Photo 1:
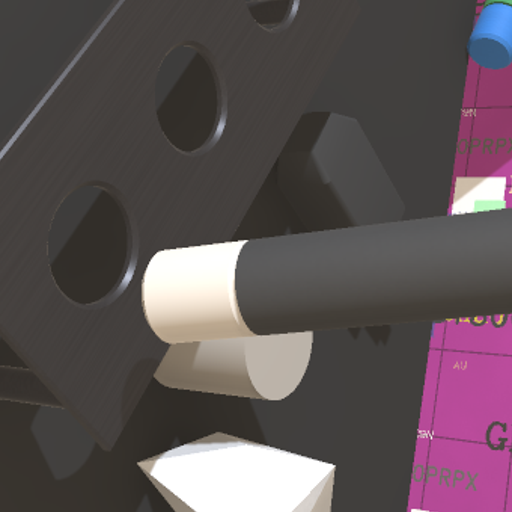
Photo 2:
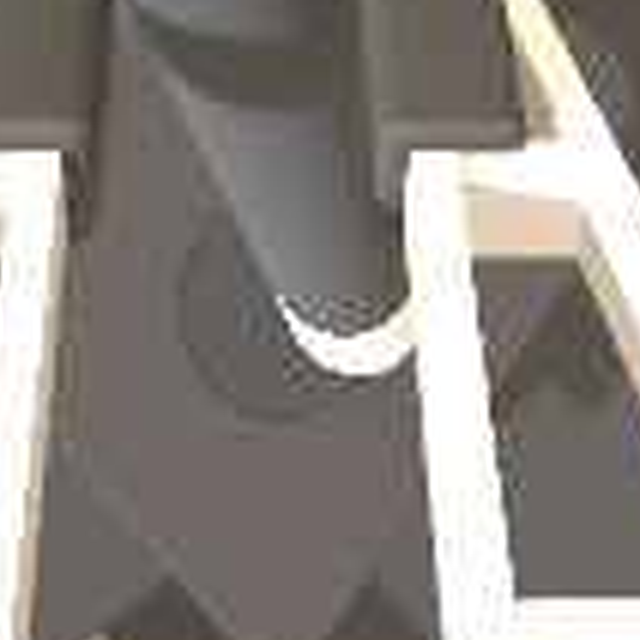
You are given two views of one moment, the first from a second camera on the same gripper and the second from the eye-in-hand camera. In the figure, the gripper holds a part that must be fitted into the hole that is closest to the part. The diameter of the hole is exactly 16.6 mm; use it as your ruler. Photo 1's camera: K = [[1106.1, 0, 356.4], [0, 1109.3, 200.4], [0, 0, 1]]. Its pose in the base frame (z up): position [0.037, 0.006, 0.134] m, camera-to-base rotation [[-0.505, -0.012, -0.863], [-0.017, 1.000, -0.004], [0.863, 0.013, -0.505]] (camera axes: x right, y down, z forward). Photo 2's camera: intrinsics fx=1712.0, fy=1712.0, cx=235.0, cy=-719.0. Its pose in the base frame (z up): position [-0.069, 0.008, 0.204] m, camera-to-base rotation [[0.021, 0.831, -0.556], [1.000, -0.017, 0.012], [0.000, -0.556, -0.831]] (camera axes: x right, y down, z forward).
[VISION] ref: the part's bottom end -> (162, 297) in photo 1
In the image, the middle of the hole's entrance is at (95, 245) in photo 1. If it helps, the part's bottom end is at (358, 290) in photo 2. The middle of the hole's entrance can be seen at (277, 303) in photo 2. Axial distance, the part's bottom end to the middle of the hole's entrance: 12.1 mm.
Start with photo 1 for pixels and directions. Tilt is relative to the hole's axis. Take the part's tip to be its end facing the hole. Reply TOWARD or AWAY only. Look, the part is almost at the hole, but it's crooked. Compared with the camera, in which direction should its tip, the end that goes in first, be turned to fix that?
AWAY
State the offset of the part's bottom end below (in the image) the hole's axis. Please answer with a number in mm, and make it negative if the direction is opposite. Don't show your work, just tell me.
6.6
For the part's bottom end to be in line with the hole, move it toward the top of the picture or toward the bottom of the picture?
Up
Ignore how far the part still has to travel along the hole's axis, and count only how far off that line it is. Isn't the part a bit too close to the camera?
No
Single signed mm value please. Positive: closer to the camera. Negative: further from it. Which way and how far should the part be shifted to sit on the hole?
0.7
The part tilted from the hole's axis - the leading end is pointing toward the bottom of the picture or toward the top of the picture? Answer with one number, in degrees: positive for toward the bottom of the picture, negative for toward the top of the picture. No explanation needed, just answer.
8.5
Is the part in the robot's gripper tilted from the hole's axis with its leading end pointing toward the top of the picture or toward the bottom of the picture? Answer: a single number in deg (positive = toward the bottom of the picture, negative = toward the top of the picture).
8.5
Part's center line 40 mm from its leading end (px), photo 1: (447, 267)
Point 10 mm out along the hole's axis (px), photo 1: (150, 247)
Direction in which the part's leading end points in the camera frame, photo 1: [-0.93, 0.12, 0.36]
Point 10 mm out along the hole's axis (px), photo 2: (280, 296)
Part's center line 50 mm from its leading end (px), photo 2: (289, 96)
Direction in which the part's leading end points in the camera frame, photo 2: [0.14, 0.67, 0.73]
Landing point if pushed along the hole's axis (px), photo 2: (350, 299)
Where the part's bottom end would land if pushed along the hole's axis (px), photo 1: (95, 292)
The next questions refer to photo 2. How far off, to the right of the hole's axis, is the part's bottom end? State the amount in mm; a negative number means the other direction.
6.6
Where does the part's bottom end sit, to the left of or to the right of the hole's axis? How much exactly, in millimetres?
Right, 6.6 mm
